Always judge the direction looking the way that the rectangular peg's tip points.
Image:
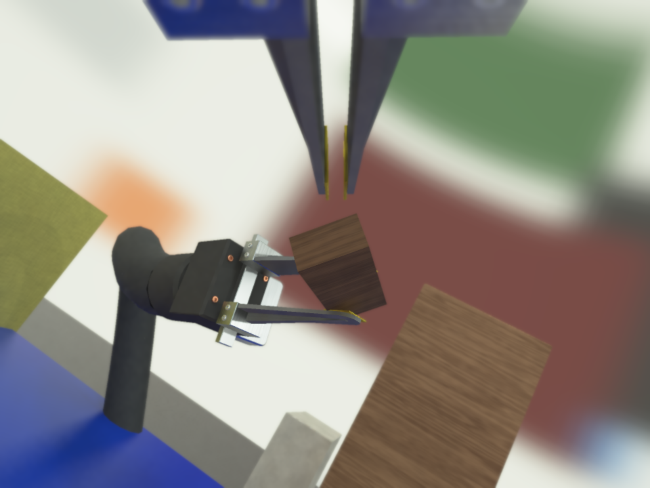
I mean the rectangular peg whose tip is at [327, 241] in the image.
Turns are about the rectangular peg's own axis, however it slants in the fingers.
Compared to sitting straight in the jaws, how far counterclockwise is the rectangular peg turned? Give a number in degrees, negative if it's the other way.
-31
